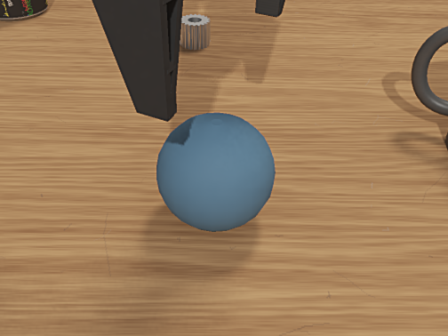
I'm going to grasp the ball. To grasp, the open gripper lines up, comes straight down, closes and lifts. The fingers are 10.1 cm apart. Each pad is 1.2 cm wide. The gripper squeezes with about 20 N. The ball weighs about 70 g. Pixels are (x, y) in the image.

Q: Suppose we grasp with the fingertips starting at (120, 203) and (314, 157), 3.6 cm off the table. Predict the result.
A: It's held firmly, and lifts cleanly.
